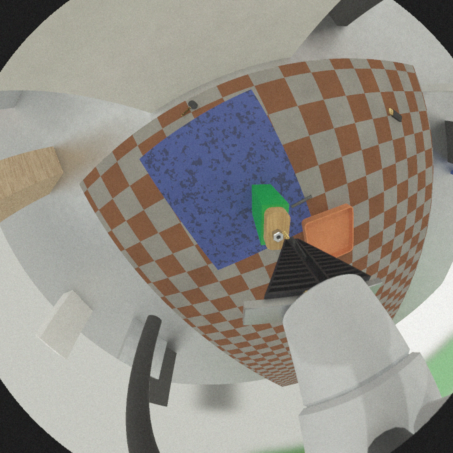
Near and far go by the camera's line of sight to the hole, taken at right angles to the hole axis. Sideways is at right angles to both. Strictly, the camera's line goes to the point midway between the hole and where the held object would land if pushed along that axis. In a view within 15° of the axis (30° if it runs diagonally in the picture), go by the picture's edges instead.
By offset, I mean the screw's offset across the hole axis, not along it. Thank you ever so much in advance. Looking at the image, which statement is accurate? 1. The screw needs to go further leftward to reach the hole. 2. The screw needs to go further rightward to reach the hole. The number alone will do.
1
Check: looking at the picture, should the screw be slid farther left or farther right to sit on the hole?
Farther left
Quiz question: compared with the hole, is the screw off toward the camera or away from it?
Toward it
